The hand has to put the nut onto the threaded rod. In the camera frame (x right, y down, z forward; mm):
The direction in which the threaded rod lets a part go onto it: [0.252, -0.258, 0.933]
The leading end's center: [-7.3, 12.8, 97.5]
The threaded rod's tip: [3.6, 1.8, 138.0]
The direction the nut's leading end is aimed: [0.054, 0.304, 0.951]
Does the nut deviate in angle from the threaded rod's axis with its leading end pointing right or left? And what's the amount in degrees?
9.1° left
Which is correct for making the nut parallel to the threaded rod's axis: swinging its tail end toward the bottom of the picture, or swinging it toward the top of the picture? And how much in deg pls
33.1° down
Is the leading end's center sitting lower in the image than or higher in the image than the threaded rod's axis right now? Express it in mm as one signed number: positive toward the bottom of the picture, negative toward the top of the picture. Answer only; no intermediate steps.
-0.2
